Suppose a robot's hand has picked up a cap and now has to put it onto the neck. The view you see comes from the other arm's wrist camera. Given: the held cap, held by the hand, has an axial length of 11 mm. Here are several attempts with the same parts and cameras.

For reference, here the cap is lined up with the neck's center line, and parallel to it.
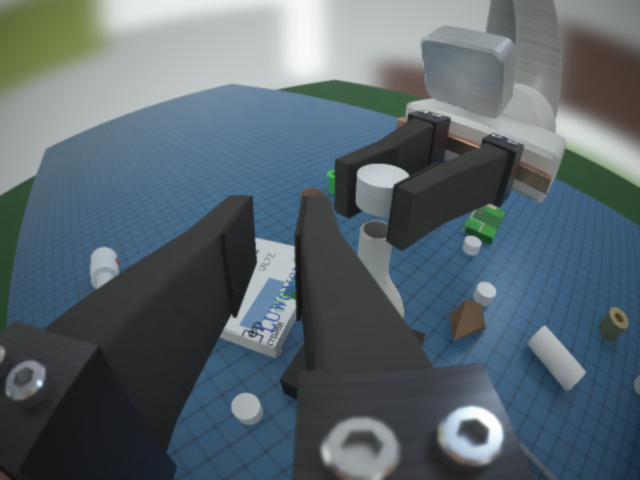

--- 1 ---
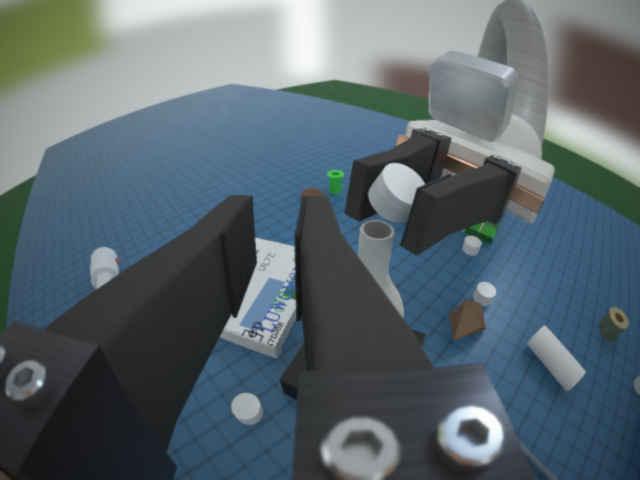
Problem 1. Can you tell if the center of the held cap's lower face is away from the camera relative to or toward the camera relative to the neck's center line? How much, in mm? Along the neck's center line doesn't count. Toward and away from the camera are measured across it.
2.7 mm away
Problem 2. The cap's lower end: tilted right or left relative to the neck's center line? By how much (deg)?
24.0 deg left

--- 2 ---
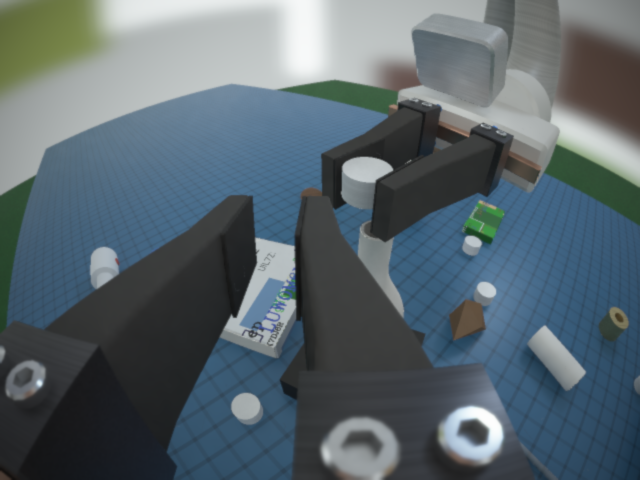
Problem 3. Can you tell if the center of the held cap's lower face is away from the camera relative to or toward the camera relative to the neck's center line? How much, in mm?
4.4 mm away
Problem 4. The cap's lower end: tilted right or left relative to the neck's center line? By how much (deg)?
0.4 deg left

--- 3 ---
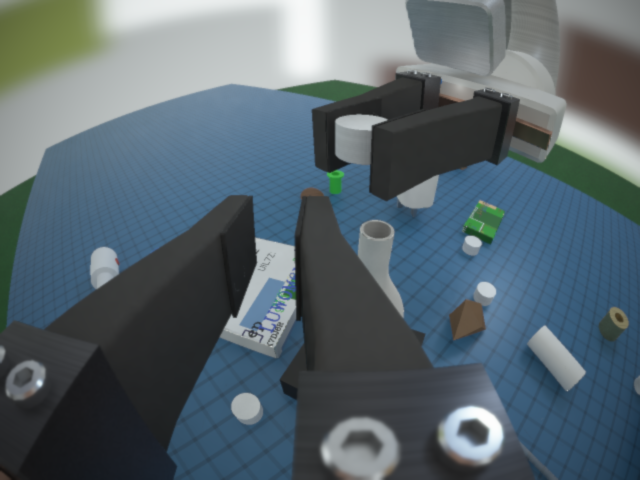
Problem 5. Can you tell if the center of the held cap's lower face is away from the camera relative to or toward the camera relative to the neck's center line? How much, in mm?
0.5 mm away
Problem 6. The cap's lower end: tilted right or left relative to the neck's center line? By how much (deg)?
0.6 deg right

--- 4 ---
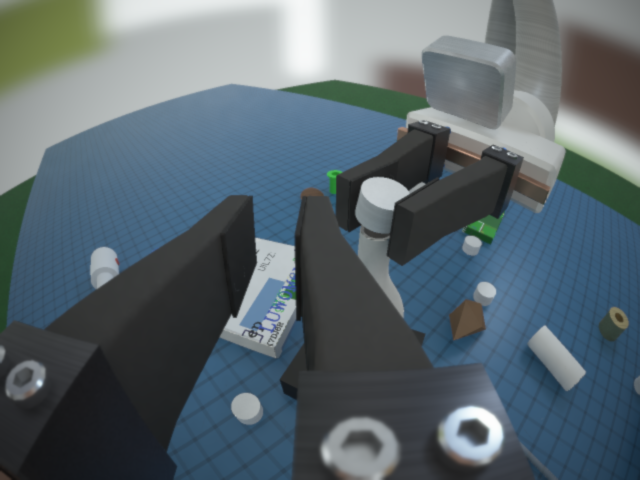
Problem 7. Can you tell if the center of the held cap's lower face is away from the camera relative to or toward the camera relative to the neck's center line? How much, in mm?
0.0 mm
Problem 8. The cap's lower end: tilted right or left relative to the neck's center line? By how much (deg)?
8.7 deg left

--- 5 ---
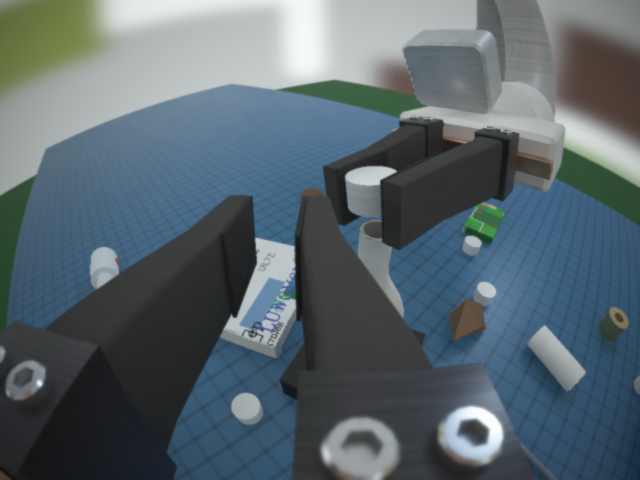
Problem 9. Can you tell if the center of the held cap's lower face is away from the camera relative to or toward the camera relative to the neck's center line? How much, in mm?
3.1 mm toward
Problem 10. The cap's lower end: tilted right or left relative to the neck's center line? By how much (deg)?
7.7 deg right

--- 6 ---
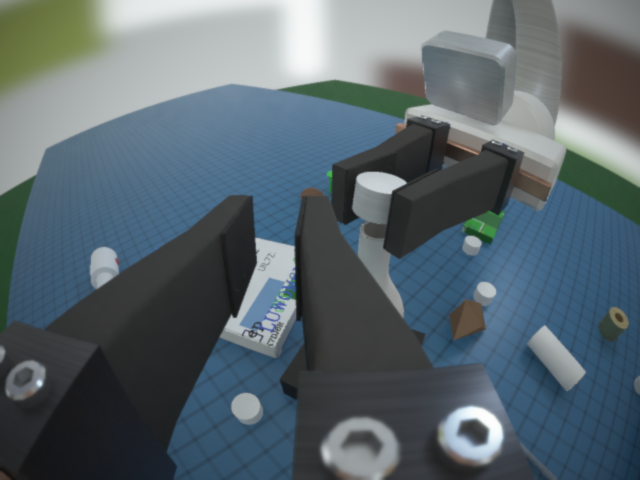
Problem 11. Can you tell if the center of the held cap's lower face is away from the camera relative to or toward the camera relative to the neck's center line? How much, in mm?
3.3 mm toward
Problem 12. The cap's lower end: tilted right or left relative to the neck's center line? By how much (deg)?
4.1 deg left

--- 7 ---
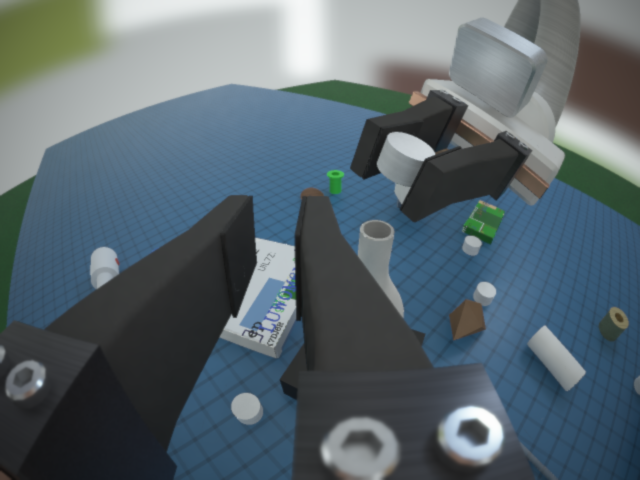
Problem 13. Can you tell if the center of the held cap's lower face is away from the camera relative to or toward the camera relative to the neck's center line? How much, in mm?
7.5 mm away
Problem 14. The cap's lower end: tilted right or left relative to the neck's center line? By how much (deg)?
14.8 deg left
